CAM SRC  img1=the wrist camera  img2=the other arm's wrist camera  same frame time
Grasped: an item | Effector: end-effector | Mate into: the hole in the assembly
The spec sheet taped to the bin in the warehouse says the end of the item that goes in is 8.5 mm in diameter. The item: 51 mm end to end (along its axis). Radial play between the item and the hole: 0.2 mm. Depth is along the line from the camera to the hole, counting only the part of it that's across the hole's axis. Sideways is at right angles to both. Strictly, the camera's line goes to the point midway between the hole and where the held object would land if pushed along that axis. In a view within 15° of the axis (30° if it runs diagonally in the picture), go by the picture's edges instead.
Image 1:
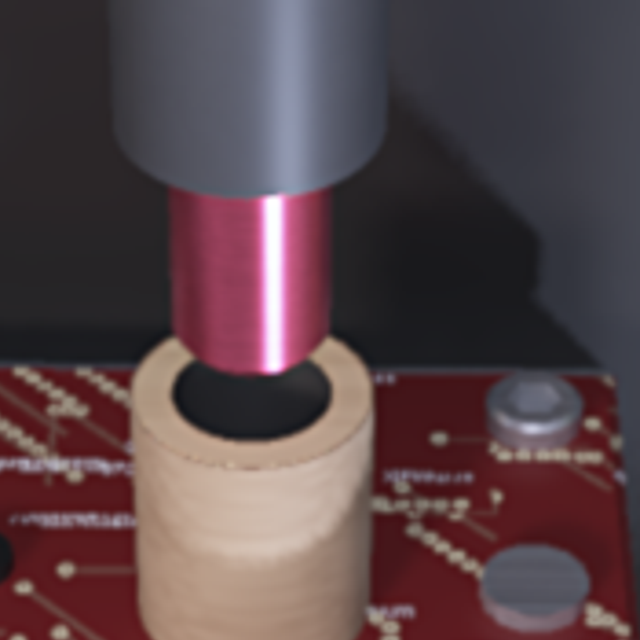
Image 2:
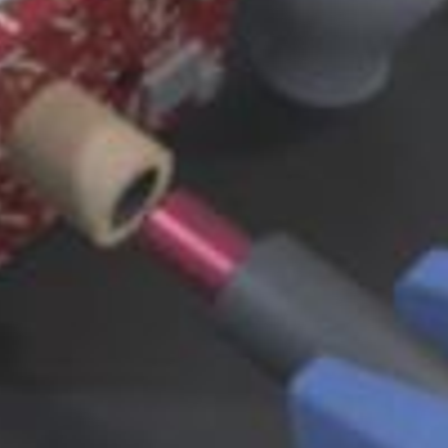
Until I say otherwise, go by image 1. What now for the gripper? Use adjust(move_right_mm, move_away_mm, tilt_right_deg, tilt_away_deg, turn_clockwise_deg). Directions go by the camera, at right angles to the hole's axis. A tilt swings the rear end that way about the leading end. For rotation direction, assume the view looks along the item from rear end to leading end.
adjust(0.0, 0.0, 0, 0, 0)
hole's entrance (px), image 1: [252, 392]
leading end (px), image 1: [251, 342]
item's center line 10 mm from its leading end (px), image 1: [250, 186]
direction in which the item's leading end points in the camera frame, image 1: [-0.02, 0.69, 0.72]
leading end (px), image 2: [156, 214]
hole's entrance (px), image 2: [134, 198]
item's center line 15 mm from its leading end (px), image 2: [256, 288]
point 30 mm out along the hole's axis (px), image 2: [337, 348]
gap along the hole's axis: 3.4 mm
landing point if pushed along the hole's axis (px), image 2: [134, 198]
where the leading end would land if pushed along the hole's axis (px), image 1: [251, 392]
